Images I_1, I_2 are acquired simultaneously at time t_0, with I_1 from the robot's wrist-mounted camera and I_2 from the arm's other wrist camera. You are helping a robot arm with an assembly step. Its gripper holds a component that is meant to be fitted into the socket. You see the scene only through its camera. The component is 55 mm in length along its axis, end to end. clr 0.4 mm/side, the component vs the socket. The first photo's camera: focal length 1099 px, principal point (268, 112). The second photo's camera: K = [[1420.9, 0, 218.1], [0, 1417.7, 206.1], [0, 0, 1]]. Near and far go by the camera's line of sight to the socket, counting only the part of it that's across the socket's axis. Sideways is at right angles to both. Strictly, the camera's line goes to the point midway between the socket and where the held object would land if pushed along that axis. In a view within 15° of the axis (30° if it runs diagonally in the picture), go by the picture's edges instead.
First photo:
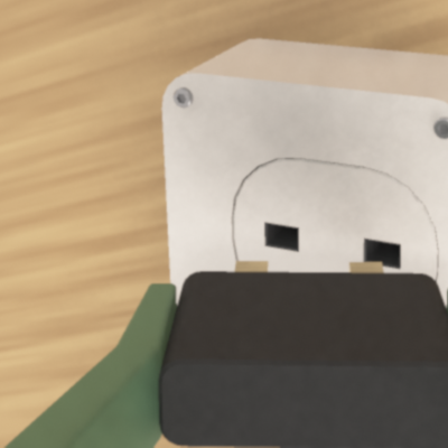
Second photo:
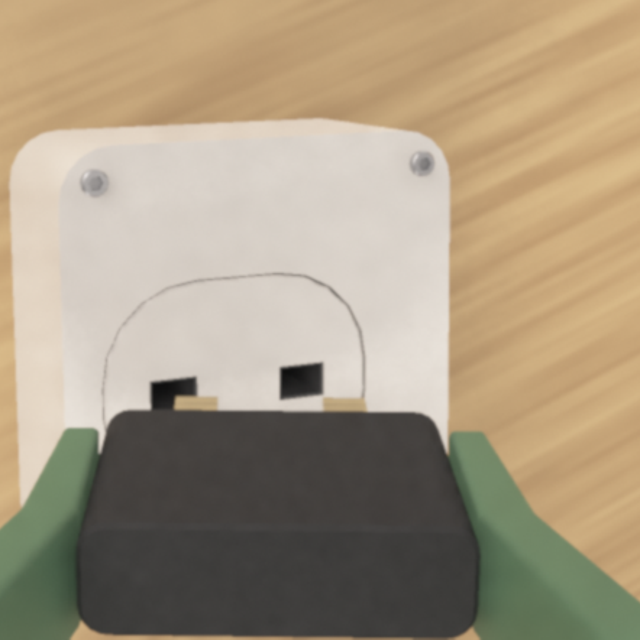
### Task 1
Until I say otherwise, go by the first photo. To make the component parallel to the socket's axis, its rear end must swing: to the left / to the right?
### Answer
left

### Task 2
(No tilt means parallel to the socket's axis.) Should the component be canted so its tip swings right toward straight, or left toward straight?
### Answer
Right

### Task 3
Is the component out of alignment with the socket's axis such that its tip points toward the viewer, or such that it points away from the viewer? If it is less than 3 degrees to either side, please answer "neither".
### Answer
away

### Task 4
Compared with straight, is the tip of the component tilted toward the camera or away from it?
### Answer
The tip is tilted 18° away from the camera.
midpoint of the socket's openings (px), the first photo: (330, 245)
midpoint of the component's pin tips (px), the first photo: (308, 270)
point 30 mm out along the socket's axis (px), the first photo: (271, 309)
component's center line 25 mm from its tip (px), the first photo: (310, 322)
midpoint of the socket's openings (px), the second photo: (239, 388)
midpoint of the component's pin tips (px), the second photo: (270, 408)
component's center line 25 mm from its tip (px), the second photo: (272, 475)
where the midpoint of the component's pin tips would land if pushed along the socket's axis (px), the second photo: (238, 388)
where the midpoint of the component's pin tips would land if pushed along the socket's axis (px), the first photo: (331, 245)
